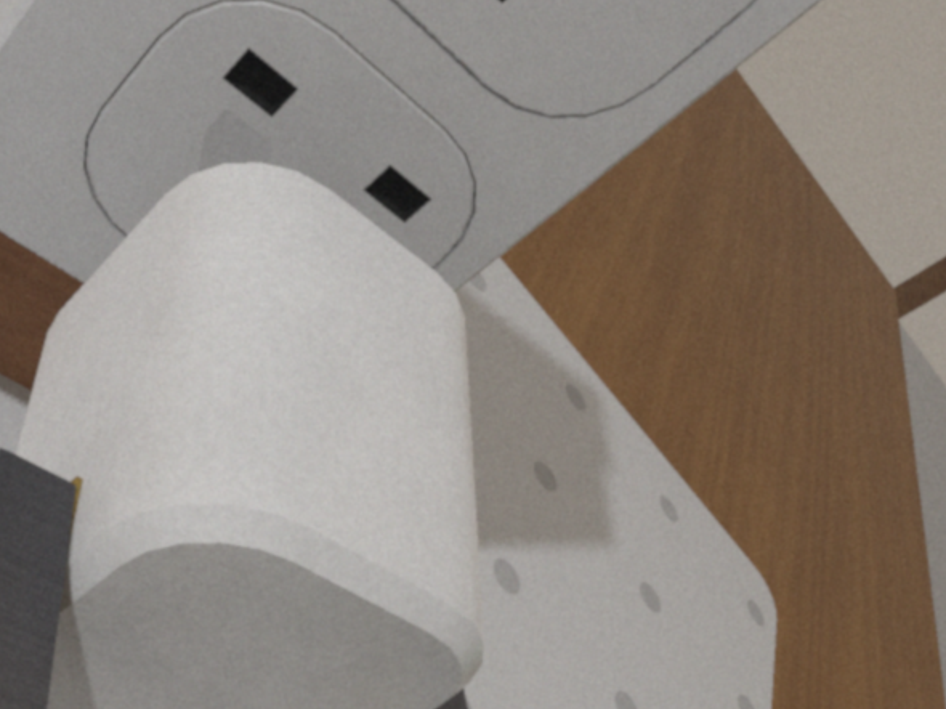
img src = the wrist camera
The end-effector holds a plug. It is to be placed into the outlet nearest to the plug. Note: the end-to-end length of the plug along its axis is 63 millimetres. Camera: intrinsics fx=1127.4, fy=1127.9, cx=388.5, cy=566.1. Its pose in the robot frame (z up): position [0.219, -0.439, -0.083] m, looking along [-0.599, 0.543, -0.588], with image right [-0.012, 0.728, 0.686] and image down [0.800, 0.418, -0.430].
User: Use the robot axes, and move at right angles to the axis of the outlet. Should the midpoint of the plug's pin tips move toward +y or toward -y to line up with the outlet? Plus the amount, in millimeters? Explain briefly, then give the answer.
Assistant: Move to the right ≈ 1.6 mm, along [-0.01, 0.83, 0.56]
Move further from the camera ≈ -0.5 mm, along [-0.01, 0.56, -0.83]
y: 1.6 × 0.83 + -0.5 × 0.56 = 1.0 mm
=> +y, 1.0 mm
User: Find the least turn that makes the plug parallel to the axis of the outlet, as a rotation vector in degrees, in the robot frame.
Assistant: [0, 0, 0]
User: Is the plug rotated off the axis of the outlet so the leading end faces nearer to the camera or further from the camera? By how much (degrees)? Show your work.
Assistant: Leading end at [264, 241]
50 mm back along its center line: [230, 575]
If it were straight, that would be at [230, 575]
The difference has a component of 0.0 px further from the camera
At about 6.06 px/mm, that's 0.0 / 6.06 = 0.0 mm
Its back end leans asin(0.0 / 50) = 0° that way
=> 0°
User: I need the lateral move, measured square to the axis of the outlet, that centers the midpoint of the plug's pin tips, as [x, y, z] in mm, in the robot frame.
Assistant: [0.0, 1.1, 1.3]
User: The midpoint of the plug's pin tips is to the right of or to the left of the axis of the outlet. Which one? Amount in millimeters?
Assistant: Left, 1.6 mm
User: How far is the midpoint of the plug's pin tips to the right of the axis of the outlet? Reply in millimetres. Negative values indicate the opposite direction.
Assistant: -1.6
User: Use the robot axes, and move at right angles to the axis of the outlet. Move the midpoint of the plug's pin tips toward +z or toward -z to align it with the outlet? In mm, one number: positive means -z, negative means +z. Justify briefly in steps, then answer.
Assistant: Move to the right ≈ 1.6 mm, along [-0.01, 0.83, 0.56]
Move further from the camera ≈ -0.5 mm, along [-0.01, 0.56, -0.83]
z: 1.6 × 0.56 + -0.5 × -0.83 = 1.3 mm
=> -1.3
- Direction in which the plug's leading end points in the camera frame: [0.00, -0.81, 0.59]
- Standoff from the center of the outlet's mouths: 9.9 mm
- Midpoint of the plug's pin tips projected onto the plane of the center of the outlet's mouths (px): [269, 192]
